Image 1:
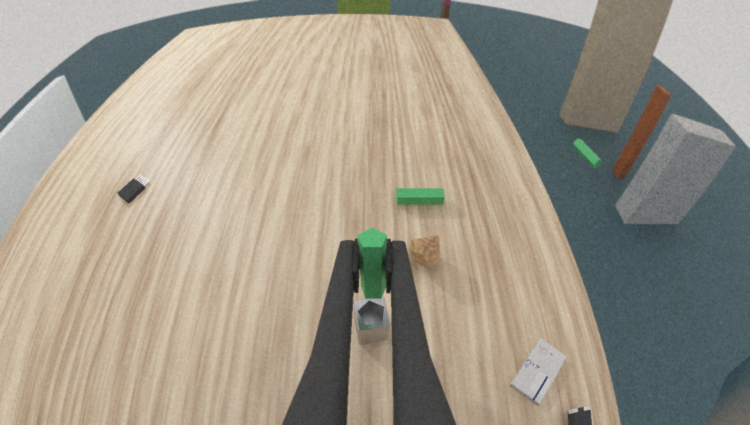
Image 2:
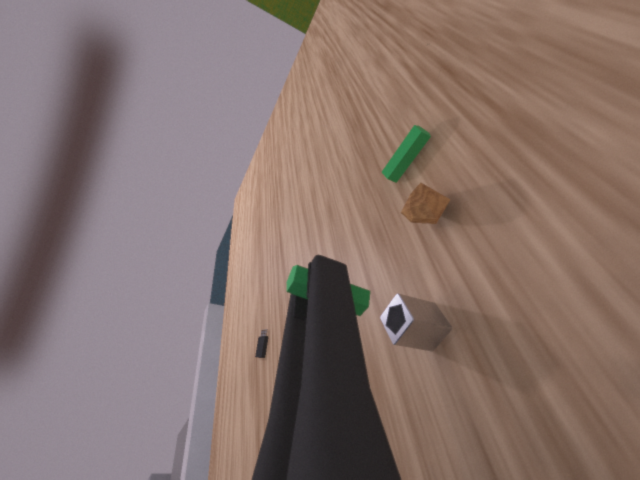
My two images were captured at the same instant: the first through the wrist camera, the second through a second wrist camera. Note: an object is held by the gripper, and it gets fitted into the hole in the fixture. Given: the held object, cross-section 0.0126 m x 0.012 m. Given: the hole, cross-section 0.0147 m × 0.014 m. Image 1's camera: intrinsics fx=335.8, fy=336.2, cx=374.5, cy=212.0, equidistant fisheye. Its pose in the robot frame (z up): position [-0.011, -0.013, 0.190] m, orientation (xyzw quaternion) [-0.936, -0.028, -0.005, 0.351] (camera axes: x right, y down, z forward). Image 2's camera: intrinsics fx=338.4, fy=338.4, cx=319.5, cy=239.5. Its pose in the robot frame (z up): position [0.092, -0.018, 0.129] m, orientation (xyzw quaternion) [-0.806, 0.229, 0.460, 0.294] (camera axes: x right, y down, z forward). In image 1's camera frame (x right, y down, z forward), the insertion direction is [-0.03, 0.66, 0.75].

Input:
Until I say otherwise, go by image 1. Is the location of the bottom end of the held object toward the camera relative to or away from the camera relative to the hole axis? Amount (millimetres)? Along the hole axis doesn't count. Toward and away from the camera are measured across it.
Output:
5 mm away
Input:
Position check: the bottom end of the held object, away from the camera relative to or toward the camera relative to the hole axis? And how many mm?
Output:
5 mm away
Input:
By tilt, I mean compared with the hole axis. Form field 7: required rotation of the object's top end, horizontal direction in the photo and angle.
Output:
Right, 3°
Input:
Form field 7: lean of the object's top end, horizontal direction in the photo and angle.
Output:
Left, 3°
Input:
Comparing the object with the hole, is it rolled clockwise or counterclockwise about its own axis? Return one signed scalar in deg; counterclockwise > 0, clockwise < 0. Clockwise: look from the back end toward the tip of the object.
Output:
-12
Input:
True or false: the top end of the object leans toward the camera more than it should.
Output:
False
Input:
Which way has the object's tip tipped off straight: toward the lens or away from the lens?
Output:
Toward the lens, by 10°.
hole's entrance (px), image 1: (371,312)
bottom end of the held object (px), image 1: (373,290)
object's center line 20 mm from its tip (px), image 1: (372,263)
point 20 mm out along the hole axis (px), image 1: (372,296)
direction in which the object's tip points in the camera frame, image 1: [0.01, 0.77, 0.63]
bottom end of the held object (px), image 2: (363,302)
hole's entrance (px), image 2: (395,318)
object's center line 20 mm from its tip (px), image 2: (324,288)
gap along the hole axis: 17 mm
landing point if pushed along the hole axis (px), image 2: (393,309)
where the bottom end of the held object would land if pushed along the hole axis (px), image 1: (372,304)
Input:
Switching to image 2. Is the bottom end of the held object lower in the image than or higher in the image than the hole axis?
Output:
higher
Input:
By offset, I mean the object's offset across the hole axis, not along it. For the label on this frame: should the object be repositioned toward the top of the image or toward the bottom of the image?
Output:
Bottom
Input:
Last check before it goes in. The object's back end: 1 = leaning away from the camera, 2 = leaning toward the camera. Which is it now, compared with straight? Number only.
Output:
1
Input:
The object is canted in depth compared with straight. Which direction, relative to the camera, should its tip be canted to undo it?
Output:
Away from the camera
